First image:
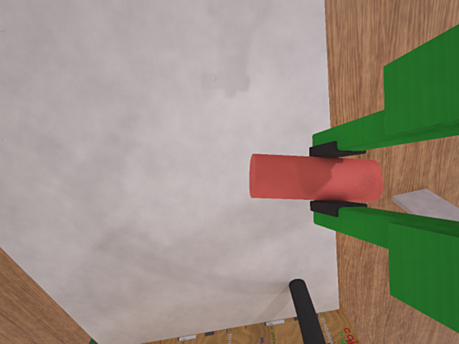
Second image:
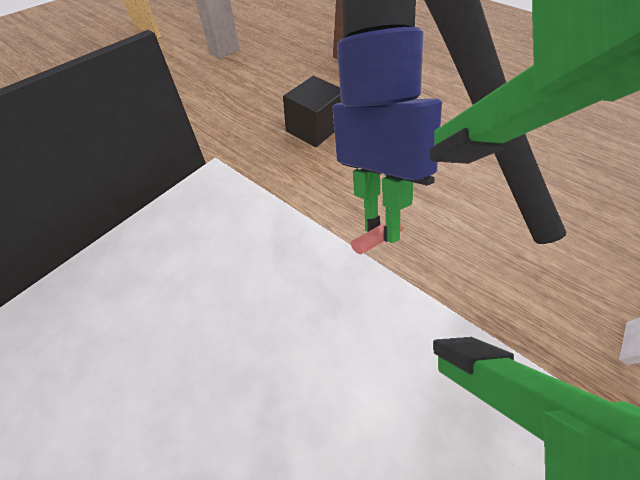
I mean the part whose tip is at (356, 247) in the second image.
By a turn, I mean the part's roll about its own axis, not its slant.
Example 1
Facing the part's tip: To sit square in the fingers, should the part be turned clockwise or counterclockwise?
clockwise
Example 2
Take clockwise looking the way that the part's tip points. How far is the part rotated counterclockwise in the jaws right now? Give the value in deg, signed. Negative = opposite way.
-8
